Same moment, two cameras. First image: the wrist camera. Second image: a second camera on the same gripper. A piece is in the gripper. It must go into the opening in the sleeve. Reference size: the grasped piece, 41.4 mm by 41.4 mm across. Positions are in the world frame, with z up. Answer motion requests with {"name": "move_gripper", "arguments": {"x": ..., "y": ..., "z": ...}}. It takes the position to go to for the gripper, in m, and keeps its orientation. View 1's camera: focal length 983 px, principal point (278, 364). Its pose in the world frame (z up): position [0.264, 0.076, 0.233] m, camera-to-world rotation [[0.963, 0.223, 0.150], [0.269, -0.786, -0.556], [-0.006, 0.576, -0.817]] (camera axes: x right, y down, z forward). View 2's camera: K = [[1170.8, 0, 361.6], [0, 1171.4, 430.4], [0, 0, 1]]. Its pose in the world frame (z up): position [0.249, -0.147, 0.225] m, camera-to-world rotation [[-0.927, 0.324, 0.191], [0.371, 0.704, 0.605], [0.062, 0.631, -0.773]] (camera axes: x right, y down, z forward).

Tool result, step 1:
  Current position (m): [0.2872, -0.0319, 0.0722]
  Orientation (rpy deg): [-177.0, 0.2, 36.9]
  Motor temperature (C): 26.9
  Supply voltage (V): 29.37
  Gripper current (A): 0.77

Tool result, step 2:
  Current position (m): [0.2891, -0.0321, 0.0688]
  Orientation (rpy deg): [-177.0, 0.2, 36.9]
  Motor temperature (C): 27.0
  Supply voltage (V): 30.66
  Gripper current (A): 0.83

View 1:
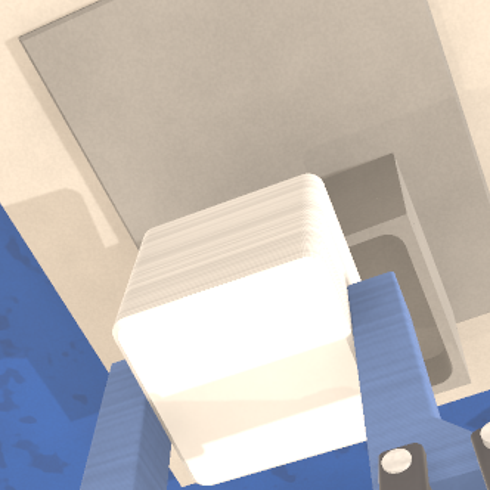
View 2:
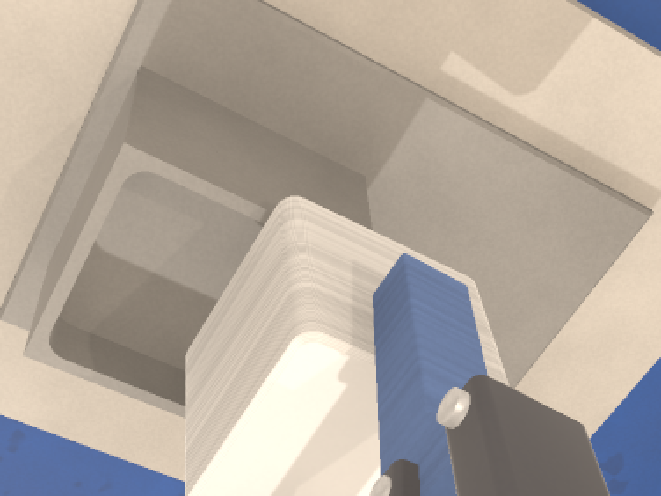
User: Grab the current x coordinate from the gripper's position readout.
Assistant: 0.2891
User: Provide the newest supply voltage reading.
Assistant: 30.66 V
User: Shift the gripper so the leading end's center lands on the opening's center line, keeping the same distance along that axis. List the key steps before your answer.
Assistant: Now at [0.2891, -0.0321, 0.0688]
Move by [0.0219, -0.0111, 0.0000]
x: 0.2891 + 0.0219 = 0.3110
y: -0.0321 - 0.0111 = -0.0432
z: 0.0688 + 0.0000 = 0.0688
Answer: {"name": "move_gripper", "arguments": {"x": 0.3110, "y": -0.0432, "z": 0.0688}}
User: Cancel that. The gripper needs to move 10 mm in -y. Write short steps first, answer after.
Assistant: Now at [0.2891, -0.0321, 0.0688]
Move by [0.0000, -0.0100, 0.0000]
x: 0.2891 + 0.0000 = 0.2891
y: -0.0321 - 0.0100 = -0.0421
z: 0.0688 + 0.0000 = 0.0688
Answer: {"name": "move_gripper", "arguments": {"x": 0.2891, "y": -0.0421, "z": 0.0688}}
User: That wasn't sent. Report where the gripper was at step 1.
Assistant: [0.2872, -0.0319, 0.0722]
